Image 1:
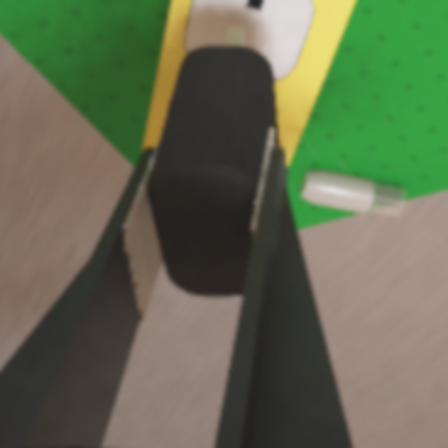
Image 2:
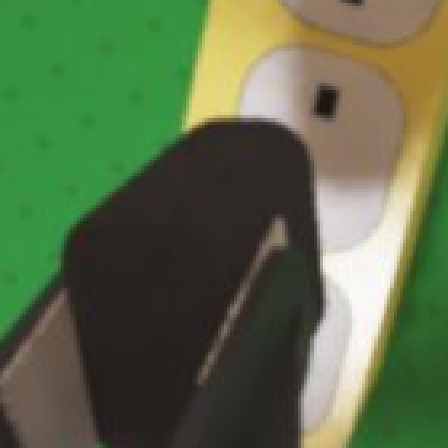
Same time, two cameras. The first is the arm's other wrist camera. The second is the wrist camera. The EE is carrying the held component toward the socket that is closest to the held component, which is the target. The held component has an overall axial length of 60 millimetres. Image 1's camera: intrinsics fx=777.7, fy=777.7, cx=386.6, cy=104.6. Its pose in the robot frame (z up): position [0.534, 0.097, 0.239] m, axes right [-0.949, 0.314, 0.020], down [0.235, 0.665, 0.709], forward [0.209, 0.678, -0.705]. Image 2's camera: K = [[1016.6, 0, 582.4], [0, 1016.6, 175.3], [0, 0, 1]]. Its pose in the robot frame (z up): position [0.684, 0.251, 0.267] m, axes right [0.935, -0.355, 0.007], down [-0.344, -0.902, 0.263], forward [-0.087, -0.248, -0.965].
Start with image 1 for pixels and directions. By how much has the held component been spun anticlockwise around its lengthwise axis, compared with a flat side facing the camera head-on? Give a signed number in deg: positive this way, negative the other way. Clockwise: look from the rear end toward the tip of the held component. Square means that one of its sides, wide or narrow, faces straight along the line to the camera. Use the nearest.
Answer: 13
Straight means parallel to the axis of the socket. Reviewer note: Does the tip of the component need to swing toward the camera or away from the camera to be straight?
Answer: The tip needs to swing 5° toward the camera.
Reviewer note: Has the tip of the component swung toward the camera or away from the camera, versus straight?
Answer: The tip has swung 5° away from the camera.
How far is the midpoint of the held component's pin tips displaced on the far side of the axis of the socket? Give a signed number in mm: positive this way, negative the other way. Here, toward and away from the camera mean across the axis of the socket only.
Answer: -3
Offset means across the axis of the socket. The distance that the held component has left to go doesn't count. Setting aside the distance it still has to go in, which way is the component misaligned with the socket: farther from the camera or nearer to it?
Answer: Nearer
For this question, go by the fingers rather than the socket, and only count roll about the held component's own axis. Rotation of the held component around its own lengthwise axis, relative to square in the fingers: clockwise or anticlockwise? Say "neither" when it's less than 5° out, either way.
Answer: neither
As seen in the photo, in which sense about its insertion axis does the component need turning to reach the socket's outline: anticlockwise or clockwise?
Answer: clockwise
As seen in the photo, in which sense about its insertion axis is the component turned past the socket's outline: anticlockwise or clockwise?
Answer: anticlockwise
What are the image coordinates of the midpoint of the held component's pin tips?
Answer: [240, 69]
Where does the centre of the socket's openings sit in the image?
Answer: [247, 28]
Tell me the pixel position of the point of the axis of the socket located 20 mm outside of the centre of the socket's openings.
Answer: [239, 74]
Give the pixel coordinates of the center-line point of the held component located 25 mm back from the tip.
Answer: [229, 131]
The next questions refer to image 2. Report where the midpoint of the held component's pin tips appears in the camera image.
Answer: [284, 195]
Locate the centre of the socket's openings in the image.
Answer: [313, 152]
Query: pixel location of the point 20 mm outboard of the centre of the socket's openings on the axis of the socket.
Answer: [287, 177]
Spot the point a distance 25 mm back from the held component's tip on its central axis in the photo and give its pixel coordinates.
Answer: [241, 251]
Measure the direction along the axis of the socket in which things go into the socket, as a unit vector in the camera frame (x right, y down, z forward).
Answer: [-0.01, -0.26, 0.96]
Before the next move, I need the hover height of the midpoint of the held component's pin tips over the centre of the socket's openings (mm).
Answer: 21 mm
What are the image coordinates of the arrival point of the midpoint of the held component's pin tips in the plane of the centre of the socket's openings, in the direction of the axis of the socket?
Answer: [312, 167]
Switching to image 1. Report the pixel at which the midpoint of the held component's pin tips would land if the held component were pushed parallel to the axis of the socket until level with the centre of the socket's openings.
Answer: [248, 19]
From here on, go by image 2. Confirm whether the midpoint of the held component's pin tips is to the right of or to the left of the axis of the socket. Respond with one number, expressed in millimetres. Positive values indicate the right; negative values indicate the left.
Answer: -1
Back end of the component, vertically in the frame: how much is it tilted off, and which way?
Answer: 5°, down
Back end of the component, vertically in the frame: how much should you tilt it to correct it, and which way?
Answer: 5°, up
